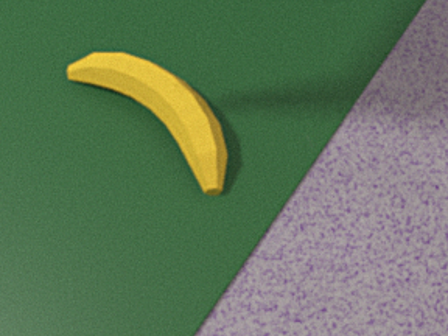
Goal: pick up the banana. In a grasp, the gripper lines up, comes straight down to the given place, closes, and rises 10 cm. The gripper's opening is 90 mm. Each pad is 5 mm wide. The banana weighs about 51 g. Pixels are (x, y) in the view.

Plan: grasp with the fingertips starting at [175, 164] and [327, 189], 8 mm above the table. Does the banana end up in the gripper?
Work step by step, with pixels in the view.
Way in: clear.
The fingers overlap it by 10 mm from their tips.
They only catch its edge, so the first finger pushes it aside.
Answer: No
